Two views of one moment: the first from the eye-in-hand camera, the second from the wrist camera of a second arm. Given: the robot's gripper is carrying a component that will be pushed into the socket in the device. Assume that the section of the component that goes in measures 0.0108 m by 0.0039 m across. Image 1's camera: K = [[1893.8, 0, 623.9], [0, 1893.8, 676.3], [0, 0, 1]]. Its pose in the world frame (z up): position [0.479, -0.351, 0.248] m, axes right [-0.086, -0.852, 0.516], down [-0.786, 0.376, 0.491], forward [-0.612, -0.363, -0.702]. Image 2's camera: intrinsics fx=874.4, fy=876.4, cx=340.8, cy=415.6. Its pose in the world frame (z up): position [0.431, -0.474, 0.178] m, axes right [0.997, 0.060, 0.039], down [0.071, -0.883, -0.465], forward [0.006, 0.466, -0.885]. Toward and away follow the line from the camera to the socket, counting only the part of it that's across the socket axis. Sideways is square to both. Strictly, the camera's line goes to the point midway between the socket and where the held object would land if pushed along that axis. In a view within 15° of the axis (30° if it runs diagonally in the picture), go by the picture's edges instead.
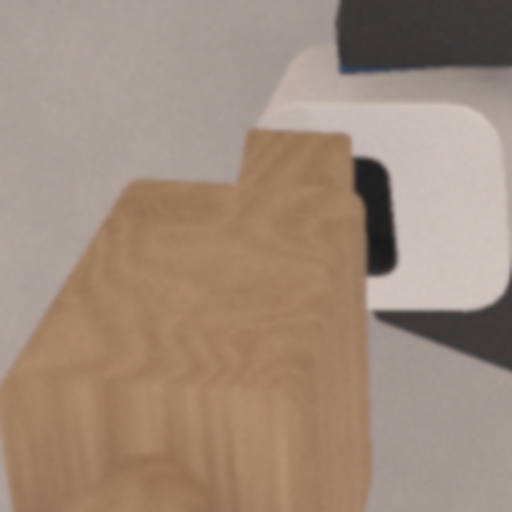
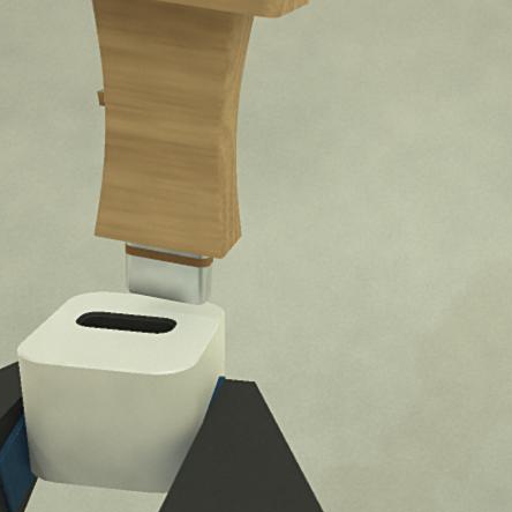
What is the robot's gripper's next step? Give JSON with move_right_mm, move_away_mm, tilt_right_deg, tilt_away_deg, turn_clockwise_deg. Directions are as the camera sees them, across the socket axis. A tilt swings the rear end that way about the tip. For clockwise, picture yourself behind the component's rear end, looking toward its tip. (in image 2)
{"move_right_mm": -5.3, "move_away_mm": -2.5, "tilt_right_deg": -3, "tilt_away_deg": 4, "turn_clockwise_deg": -4}
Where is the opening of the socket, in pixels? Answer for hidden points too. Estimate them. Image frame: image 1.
(366, 217)
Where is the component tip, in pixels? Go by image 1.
(315, 187)
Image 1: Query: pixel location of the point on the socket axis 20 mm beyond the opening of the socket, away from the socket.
(328, 314)
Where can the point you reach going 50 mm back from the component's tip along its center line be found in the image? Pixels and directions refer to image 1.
(219, 429)
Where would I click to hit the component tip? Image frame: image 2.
(168, 293)
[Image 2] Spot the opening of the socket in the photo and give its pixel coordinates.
(126, 322)
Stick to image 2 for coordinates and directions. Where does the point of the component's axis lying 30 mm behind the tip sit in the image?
(174, 43)
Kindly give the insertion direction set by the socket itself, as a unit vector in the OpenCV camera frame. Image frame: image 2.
[-0.07, 0.89, 0.46]
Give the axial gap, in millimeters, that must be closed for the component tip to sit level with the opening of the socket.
3 mm
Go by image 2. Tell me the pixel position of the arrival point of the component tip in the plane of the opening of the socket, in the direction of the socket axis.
(169, 314)
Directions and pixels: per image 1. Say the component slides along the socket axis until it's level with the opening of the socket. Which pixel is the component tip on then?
(320, 175)
